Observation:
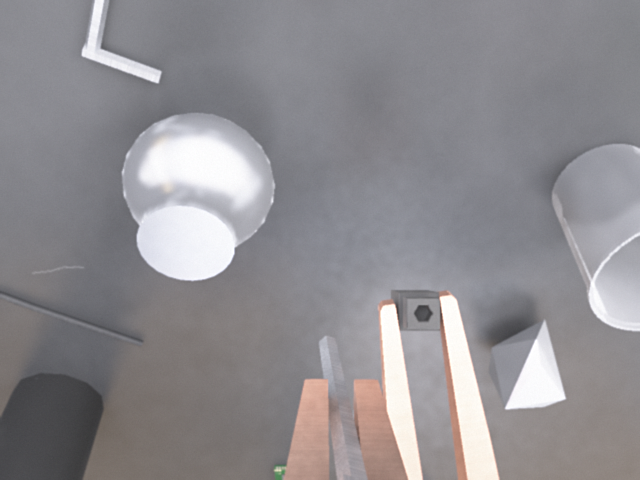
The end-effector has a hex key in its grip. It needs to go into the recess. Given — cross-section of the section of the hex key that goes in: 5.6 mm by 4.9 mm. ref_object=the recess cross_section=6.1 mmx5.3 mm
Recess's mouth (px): (423, 313)
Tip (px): (328, 344)
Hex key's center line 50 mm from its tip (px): (341, 421)
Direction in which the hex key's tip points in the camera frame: [-0.04, -0.14, 0.99]
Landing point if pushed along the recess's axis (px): (327, 337)
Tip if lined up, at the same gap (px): (433, 318)
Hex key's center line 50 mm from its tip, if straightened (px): (329, 376)
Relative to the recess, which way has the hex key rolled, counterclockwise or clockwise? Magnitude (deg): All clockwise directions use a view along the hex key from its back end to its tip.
Clockwise, 17°
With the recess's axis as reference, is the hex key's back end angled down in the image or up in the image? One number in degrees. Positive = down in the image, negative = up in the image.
+11
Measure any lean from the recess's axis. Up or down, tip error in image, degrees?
Up 11°
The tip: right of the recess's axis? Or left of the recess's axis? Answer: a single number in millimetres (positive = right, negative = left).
-30.9
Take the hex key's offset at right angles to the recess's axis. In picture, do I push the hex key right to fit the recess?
Yes
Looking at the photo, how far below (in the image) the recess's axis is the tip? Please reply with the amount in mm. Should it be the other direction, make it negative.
+7.7
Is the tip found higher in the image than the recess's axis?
No
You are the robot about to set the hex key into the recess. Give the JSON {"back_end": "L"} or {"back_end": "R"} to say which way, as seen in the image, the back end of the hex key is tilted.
{"back_end": "R"}
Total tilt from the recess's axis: 11°
